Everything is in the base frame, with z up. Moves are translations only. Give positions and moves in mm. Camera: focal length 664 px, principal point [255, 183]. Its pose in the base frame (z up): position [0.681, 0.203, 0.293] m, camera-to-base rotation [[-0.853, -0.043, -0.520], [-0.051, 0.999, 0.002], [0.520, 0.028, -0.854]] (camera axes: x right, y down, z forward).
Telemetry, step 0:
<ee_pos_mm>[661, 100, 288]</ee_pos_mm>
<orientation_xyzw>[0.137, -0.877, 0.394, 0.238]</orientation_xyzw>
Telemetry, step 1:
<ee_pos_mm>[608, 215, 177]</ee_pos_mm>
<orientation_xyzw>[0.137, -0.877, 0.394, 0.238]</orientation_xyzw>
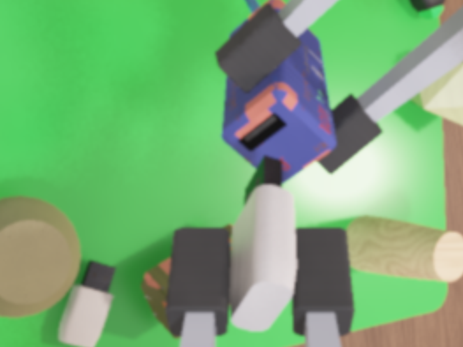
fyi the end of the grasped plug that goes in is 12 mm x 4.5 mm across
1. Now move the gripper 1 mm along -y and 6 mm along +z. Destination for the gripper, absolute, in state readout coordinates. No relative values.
[608, 214, 183]
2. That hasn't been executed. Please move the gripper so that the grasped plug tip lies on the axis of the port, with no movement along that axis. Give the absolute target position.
[608, 215, 177]
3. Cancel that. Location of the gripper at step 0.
[661, 100, 288]
